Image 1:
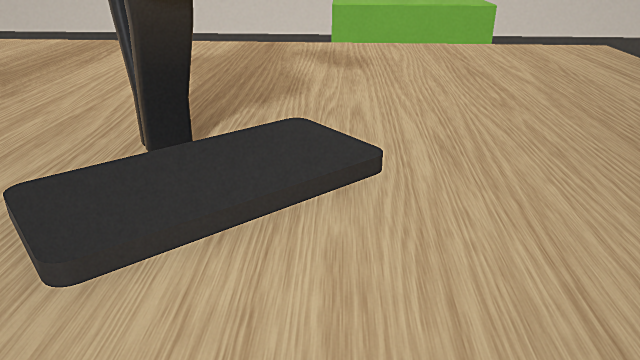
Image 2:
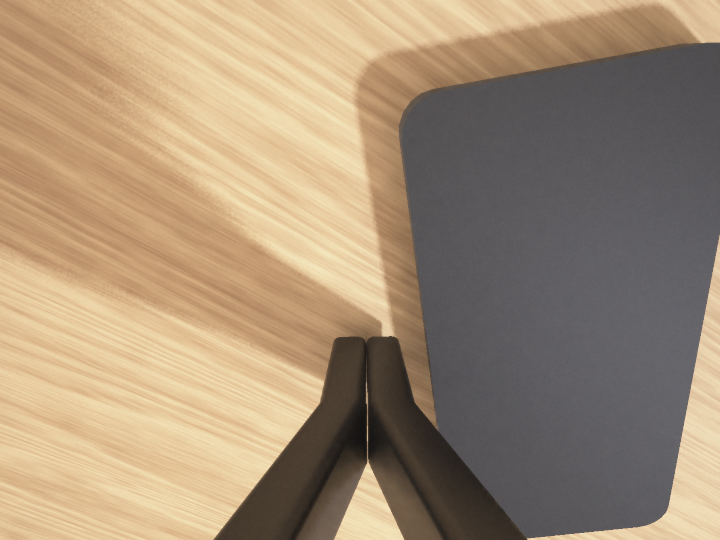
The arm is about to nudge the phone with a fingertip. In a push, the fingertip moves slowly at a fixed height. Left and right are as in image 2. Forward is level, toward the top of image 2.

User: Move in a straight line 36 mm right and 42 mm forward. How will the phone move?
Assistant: It slides, and turns clockwise by about 25° (seen from above).
